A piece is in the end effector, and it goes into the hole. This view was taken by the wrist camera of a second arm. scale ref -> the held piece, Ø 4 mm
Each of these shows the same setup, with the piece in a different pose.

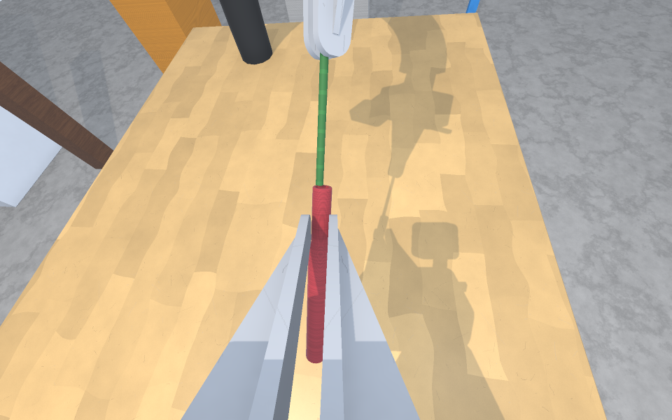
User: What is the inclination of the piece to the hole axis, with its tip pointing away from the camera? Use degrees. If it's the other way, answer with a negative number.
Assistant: 0

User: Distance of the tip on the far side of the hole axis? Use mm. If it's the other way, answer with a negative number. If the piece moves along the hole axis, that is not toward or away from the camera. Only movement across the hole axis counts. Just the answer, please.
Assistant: 0.6
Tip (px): (319, 184)

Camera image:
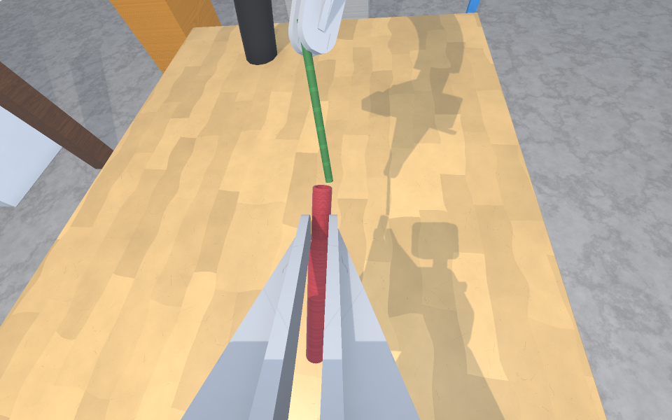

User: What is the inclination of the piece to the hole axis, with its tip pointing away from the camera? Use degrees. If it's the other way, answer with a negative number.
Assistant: 3

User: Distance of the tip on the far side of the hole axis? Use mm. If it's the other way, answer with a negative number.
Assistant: 0.9
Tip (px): (329, 181)

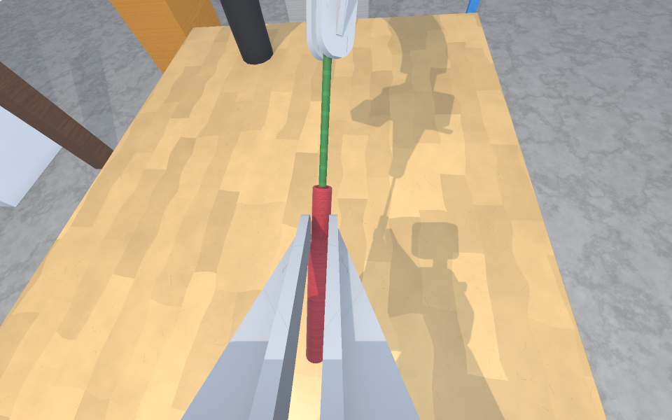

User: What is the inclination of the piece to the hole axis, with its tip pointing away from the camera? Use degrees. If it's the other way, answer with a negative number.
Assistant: 0

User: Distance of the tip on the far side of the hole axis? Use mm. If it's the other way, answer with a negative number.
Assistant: 0.0
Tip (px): (322, 186)

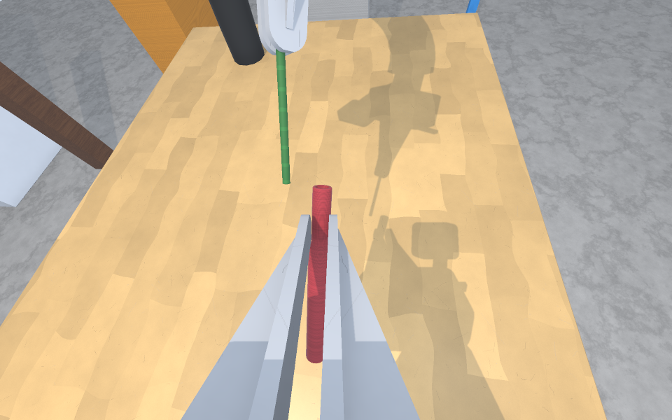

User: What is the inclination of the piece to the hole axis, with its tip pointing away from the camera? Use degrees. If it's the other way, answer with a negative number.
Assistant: 1
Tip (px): (286, 183)

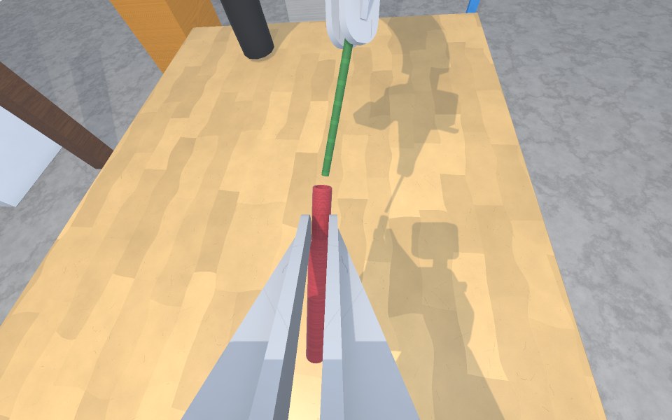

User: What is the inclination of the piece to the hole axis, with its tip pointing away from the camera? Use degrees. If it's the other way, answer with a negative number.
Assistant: 6

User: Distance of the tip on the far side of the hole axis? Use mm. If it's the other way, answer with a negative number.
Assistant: 2.4
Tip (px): (325, 175)

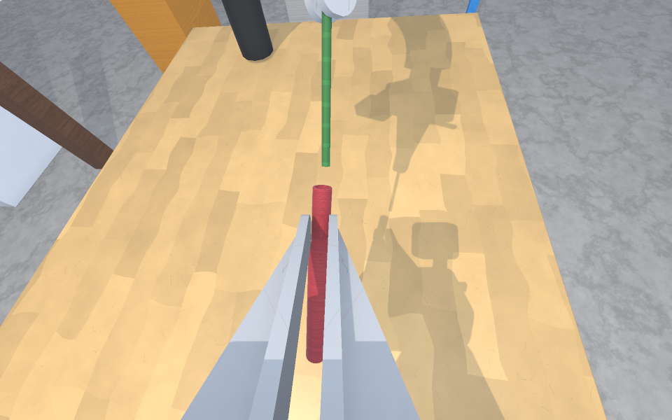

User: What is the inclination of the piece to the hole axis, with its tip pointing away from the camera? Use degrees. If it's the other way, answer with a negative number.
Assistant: 1

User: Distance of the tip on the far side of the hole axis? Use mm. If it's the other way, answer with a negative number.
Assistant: -8.7
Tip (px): (325, 166)

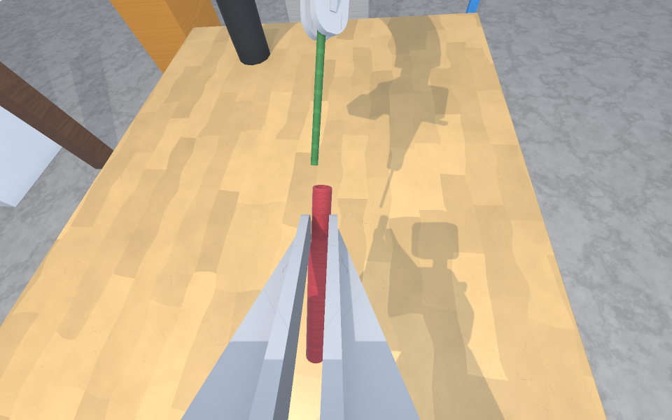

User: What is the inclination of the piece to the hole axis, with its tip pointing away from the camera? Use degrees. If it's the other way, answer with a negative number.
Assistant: 3

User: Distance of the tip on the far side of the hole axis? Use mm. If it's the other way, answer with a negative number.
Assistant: 8.0
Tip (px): (314, 164)

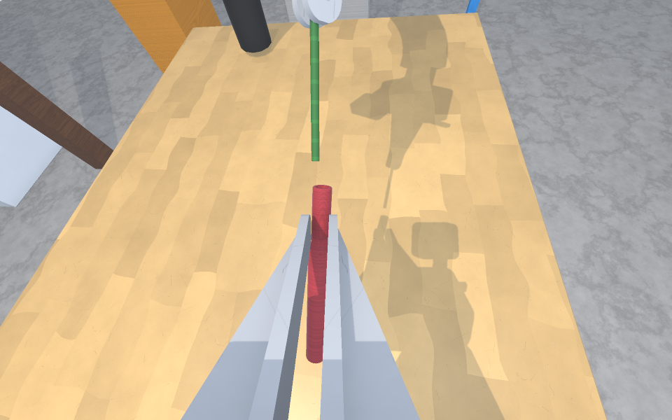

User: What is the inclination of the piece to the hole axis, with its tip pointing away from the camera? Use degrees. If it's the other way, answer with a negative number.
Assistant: -4

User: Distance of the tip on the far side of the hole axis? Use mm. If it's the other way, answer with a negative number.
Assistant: -2.2
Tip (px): (315, 160)
